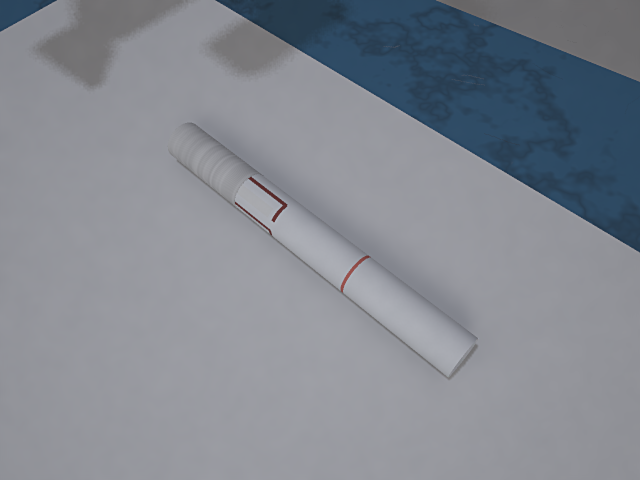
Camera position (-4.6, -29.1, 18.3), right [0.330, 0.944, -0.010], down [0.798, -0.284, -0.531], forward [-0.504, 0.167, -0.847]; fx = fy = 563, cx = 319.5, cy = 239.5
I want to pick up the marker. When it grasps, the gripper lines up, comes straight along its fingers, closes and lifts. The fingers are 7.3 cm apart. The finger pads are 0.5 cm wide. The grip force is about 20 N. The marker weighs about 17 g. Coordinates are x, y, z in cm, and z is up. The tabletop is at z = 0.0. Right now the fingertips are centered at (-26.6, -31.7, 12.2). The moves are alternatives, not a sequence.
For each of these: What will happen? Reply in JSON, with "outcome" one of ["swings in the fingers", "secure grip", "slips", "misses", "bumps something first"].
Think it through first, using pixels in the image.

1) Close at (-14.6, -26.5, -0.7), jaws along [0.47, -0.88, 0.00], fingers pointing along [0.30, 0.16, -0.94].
Open fingertips: (234, 344) and (365, 219)
Their height above the table: -0.7 cm
Way in: a finger hits the table at (358, 202).
Answer: {"outcome": "bumps something first"}

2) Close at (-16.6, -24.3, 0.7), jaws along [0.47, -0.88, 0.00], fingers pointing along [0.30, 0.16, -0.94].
Open fingertips: (273, 261) and (398, 147)
Their height above the table: 0.7 cm
Way in: clear.
The fingers overlap it by 1.1 cm from their tips.
Width at the pads: 1.5 cm
Once gripped, the pads press on it head-on.
Weight: about 17 g
Center of mass: (305, 234)
The pads can hold that.
Answer: {"outcome": "secure grip"}

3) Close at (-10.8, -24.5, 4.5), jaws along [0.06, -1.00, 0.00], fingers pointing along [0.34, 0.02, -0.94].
Open fingertips: (285, 328) and (521, 236)
Their height above the table: 4.5 cm
Way in: clear.
Between the pads: nothing. They close 3.0 cm short of it.
Answer: {"outcome": "misses"}

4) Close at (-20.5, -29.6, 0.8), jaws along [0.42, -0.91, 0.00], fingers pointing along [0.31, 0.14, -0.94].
Open fingertips: (108, 213) and (253, 115)
Their height above the table: 0.8 cm
Way in: clear.
The fingers overlap it by 1.0 cm from their tips.
Width at the pads: 1.6 cm
Once gripped, the pads press on it about 10° from head-on.
Weight: about 17 g
Center of mass: (305, 234)
The pads can hold that.
Answer: {"outcome": "secure grip"}

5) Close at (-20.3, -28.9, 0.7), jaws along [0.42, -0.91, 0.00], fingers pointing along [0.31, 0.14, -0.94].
Open fingertips: (127, 212) and (270, 114)
Their height above the table: 0.7 cm
Way in: clear.
The fingers overlap it by 1.1 cm from their tips.
Width at the pads: 1.6 cm
Once gripped, the pads press on it about 5° from head-on.
Weight: about 17 g
Center of mass: (305, 234)
The pads can hold that.
Answer: {"outcome": "secure grip"}
